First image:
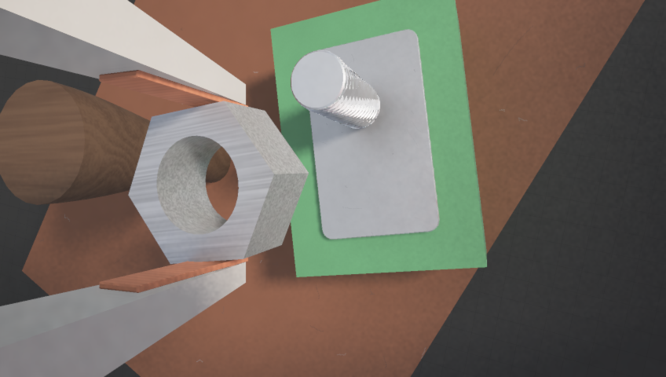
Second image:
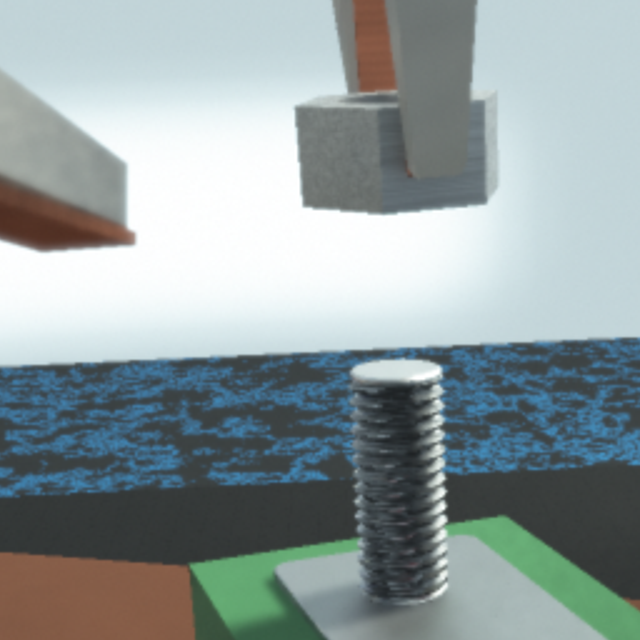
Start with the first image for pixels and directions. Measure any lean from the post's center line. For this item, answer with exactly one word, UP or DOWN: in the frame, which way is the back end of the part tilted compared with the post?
DOWN
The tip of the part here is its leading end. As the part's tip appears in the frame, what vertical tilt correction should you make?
Tip tilted down
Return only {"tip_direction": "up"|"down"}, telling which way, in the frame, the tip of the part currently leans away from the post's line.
{"tip_direction": "up"}
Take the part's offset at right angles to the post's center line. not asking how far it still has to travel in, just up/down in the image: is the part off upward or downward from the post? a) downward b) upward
a
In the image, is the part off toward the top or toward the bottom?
Bottom
